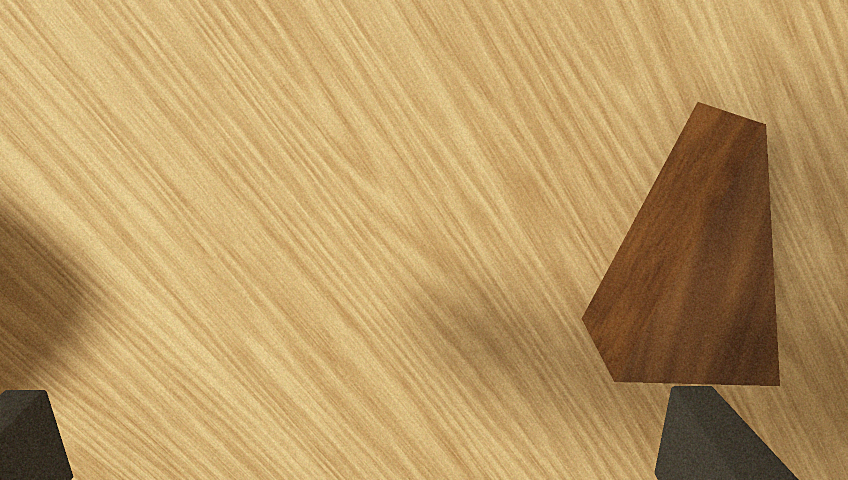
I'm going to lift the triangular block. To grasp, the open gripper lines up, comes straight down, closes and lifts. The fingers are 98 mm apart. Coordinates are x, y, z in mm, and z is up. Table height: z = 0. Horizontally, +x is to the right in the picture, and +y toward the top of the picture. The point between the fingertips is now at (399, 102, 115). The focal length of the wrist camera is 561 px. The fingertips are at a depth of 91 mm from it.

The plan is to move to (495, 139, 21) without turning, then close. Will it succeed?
Yes

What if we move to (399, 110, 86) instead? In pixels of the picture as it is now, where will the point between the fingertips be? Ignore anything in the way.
(374, 307)

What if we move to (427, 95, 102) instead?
(520, 414)
